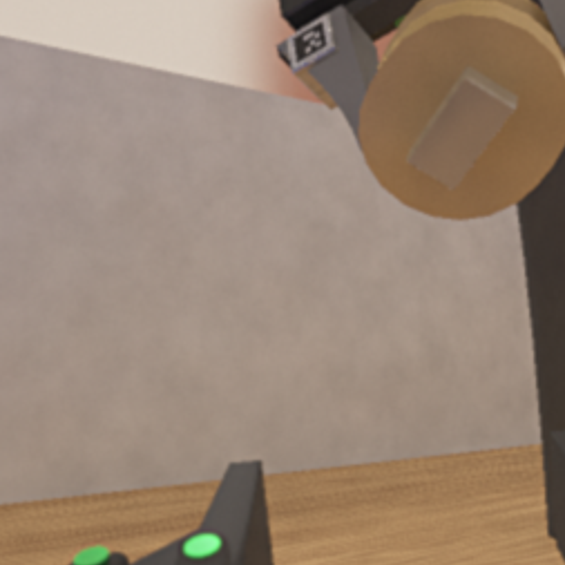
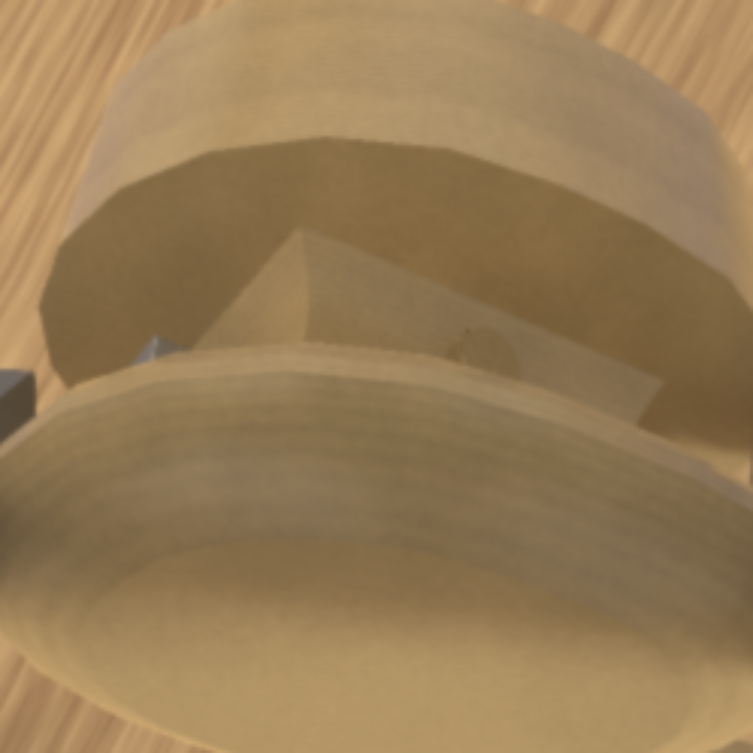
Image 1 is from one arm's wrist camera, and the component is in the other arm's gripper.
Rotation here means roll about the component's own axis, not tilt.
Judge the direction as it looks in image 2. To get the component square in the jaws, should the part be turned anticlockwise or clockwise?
anticlockwise
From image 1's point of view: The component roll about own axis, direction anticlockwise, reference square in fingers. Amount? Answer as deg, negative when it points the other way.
29
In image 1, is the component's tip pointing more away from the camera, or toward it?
toward
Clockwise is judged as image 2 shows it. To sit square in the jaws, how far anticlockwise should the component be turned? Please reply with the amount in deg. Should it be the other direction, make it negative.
29
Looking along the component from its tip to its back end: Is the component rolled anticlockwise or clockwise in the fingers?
anticlockwise
